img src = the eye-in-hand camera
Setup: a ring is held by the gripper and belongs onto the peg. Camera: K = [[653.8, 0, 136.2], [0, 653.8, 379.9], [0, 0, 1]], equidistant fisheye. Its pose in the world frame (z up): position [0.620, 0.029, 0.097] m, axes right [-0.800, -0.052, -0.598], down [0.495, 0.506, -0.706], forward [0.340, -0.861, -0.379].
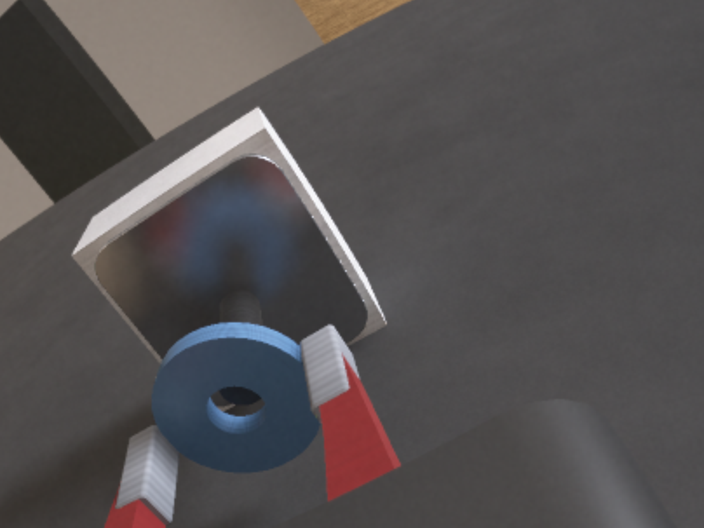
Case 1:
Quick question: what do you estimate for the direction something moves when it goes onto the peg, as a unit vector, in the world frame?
[-0.09, -1.00, 0.00]
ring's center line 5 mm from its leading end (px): x=236, y=407
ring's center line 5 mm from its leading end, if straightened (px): x=238, y=406
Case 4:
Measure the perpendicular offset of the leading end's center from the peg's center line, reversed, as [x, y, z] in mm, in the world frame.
[-1.0, 0.1, -0.3]
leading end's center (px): x=238, y=393
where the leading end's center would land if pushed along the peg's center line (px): x=238, y=386
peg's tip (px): x=242, y=385
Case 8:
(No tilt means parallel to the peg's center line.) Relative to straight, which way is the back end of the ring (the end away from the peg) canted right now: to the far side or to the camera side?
Far side
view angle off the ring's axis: 37°
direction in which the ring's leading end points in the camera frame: [0.20, -0.59, 0.78]
